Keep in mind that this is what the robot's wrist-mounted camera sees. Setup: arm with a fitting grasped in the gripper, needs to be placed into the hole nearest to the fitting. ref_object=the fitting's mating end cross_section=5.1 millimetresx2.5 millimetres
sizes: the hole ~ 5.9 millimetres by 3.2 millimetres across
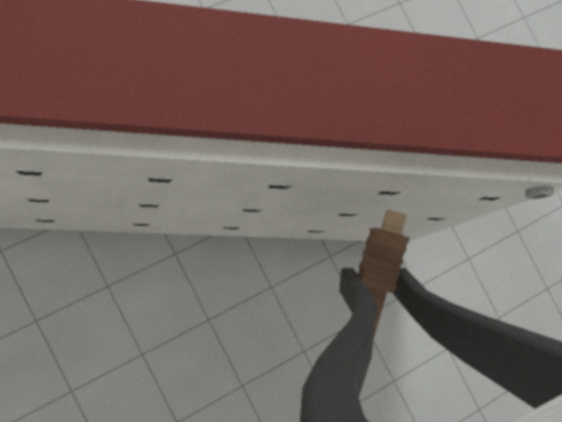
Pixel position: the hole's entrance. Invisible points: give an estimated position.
[388, 193]

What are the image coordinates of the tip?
[395, 212]

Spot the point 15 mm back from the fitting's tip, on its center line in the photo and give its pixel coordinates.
[378, 270]

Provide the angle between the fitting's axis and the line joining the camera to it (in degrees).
80.3 degrees

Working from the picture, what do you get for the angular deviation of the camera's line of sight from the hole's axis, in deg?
75.3 degrees

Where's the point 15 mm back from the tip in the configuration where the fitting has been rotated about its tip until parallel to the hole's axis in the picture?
[398, 272]

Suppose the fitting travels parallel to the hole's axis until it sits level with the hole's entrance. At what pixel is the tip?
[394, 193]

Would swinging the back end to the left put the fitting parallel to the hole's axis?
no

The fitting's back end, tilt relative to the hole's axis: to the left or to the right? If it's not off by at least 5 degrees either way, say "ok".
left

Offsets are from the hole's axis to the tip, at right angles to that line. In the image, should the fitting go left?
Yes
